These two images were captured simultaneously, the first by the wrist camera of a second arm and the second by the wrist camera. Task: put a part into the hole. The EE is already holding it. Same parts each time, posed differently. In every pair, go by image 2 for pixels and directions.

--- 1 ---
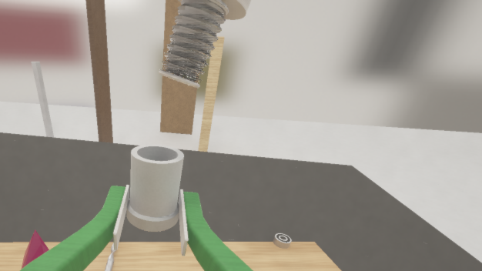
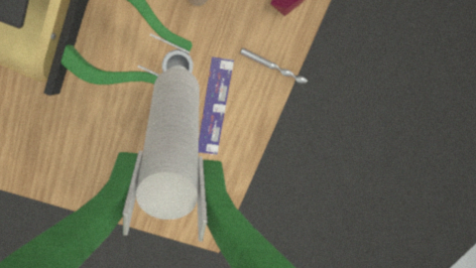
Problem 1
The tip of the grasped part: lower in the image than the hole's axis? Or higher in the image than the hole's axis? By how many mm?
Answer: 5.7 mm lower
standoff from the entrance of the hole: 26.6 mm

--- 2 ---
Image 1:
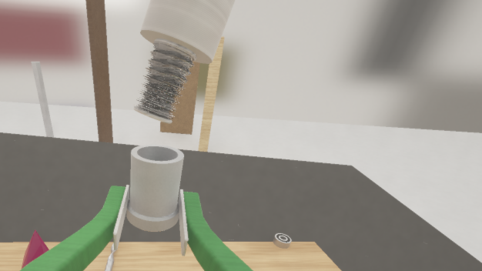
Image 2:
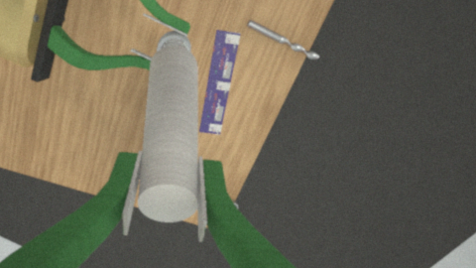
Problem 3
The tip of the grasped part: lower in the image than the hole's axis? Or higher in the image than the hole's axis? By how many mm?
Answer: 2.8 mm higher
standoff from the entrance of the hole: 14.3 mm

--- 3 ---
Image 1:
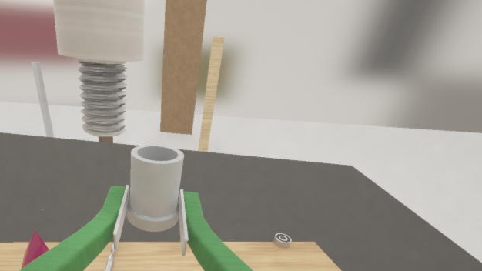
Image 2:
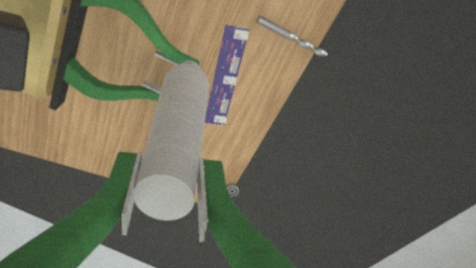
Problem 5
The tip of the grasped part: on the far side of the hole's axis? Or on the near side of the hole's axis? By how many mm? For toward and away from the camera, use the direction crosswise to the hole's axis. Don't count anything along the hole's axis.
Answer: 20.5 mm to the near side
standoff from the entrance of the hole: 9.3 mm

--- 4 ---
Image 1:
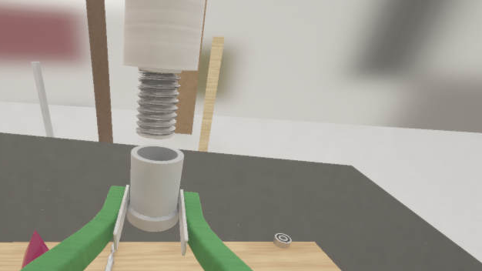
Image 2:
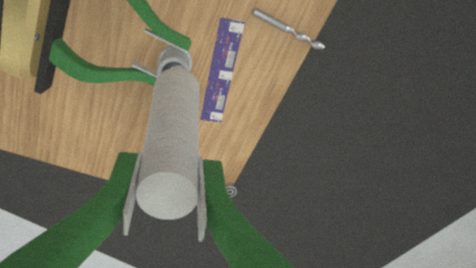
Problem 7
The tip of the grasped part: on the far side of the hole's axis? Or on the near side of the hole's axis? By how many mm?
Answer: 0.7 mm to the near side
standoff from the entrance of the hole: 7.1 mm

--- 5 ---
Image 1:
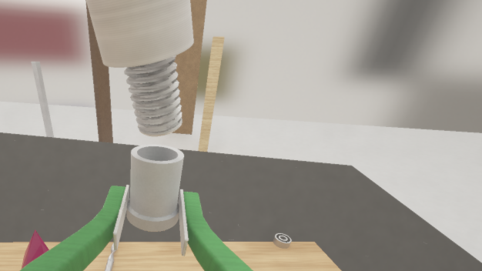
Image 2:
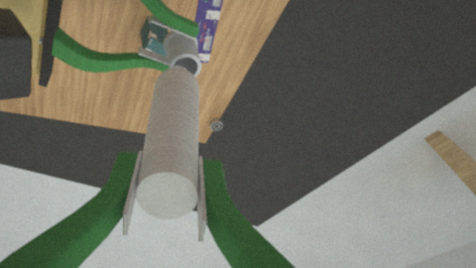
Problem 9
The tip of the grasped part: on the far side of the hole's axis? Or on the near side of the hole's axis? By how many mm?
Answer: 3.9 mm to the near side
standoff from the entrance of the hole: 13.0 mm
